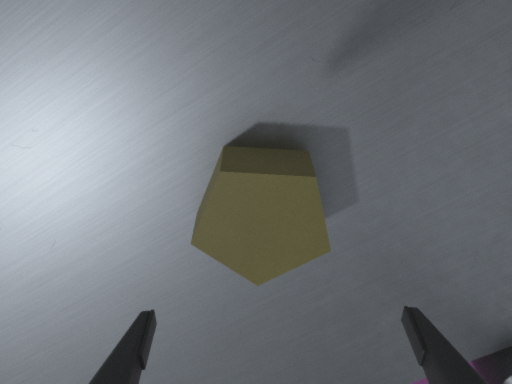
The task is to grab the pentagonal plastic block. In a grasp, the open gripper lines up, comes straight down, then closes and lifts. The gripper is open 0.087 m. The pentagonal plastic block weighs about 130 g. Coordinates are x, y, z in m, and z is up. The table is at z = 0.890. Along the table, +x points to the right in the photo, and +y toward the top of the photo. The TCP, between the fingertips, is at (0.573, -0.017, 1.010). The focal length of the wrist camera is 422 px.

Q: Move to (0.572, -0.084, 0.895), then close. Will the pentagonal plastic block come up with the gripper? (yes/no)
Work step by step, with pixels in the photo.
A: Open fingertips: (200, 257) and (330, 256)
Their height above the table: 0.005 m
Way in: clear.
The fingers overlap it by 0.028 m from their tips.
They only catch its edge, so the first finger pushes it aside.
Answer: no

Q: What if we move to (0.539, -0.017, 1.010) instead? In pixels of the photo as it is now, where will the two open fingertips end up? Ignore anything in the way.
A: (59, 317) and (306, 313)

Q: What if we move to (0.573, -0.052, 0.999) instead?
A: (171, 356) and (379, 353)
